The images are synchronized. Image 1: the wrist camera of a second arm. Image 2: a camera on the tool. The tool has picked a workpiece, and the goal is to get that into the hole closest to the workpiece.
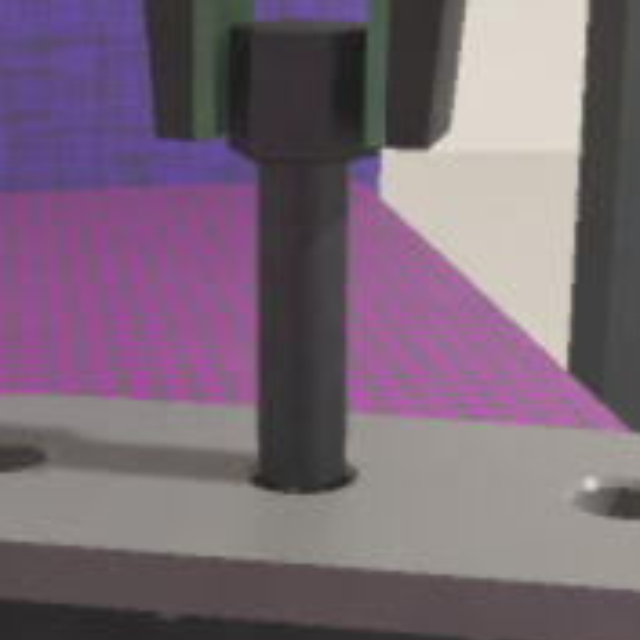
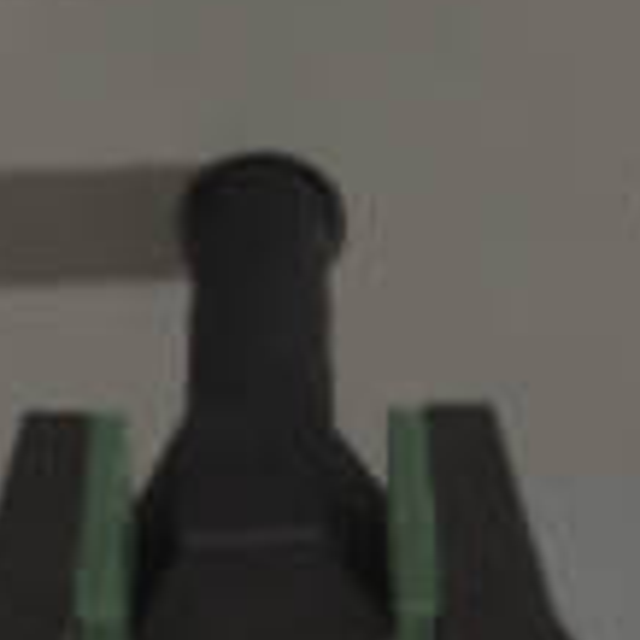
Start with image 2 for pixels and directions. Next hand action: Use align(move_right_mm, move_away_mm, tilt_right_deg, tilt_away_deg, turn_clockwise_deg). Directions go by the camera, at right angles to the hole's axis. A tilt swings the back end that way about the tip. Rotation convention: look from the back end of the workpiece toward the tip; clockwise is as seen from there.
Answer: align(0.0, 0.4, 0, 0, 0)
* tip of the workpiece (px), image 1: (301, 470)
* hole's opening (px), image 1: (301, 473)
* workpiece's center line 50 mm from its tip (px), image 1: (304, 49)
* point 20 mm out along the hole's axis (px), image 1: (302, 311)
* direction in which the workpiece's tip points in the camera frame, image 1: [-0.03, 0.91, 0.41]
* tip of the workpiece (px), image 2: (260, 221)
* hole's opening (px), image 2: (260, 225)
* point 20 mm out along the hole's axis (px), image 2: (261, 360)
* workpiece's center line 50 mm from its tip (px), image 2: (259, 608)
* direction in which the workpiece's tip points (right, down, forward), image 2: [0.00, -0.48, 0.88]
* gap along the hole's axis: 0.2 mm
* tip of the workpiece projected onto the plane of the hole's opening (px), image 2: (260, 220)
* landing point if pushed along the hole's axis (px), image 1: (301, 472)
